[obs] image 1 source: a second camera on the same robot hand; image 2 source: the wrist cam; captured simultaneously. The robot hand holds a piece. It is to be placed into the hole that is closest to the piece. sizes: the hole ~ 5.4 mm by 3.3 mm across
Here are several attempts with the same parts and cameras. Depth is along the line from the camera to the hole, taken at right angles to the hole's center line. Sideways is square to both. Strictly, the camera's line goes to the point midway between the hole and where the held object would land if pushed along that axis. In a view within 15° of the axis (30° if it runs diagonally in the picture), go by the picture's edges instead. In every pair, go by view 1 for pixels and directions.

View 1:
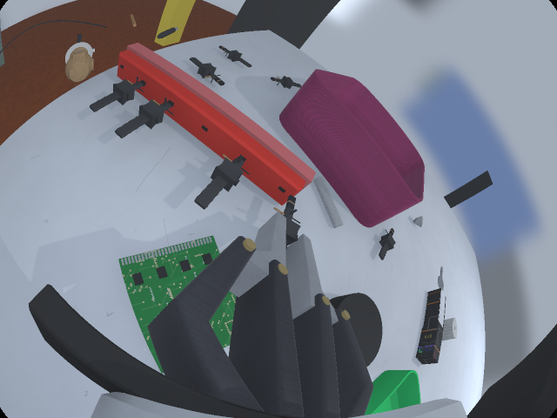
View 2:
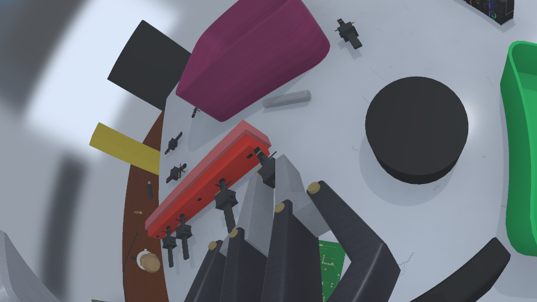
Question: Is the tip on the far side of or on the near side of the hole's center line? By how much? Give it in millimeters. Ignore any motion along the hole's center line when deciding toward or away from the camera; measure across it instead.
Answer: far side, 0.4 mm
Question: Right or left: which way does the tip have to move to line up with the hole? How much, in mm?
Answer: left, 9.0 mm

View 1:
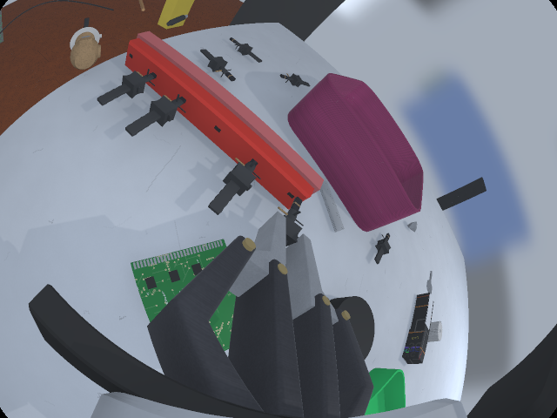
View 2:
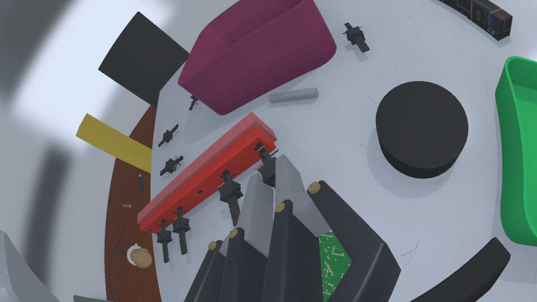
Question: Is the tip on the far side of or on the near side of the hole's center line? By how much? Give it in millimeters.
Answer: near side, 3.3 mm
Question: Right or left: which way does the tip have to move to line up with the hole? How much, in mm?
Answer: left, 6.4 mm

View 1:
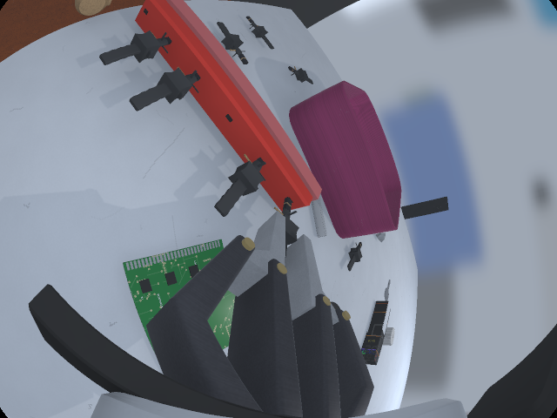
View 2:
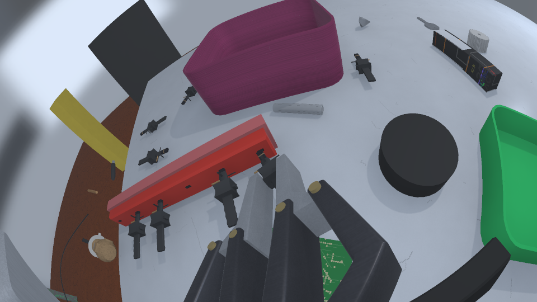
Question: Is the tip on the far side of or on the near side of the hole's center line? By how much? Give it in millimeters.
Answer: near side, 0.7 mm
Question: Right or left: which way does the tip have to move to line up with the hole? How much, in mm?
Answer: right, 1.1 mm

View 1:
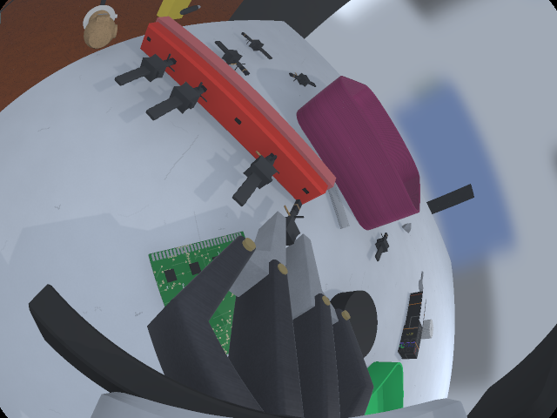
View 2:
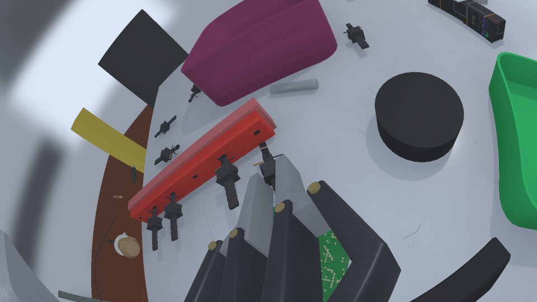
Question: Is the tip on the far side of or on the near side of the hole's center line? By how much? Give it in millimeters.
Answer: far side, 1.6 mm
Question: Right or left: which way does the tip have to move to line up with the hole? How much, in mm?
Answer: right, 0.8 mm

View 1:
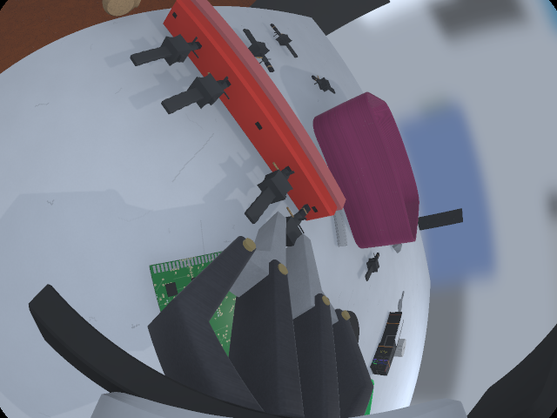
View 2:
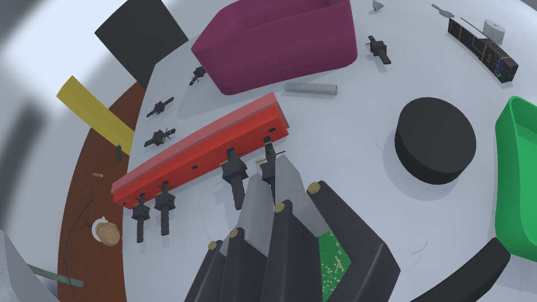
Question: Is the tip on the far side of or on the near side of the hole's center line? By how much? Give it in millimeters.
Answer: near side, 2.4 mm
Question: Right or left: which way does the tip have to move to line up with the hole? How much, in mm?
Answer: right, 5.3 mm

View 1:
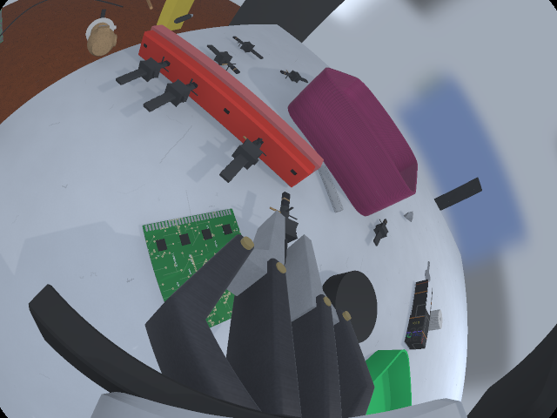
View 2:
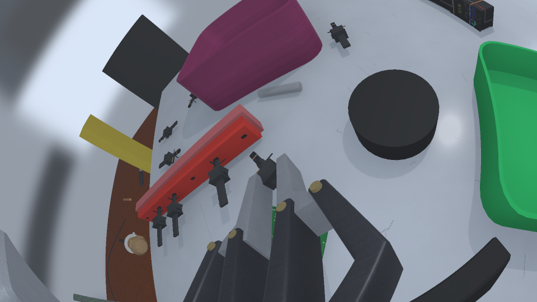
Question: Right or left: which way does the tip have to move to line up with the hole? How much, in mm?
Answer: left, 3.3 mm
